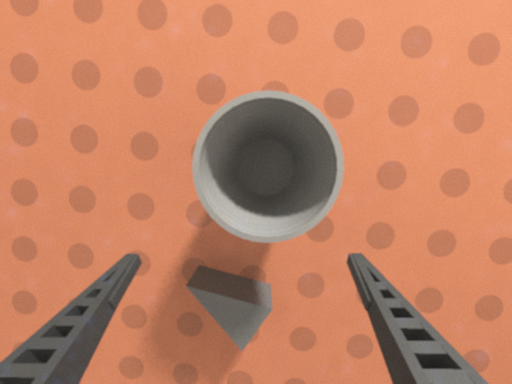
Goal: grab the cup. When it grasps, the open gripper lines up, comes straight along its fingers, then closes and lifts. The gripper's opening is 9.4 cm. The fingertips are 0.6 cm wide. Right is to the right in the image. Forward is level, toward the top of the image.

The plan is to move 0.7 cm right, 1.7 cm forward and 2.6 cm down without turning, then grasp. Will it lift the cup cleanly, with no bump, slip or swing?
No.

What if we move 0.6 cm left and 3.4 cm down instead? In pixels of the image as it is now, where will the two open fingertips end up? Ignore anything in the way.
(159, 235) and (315, 234)
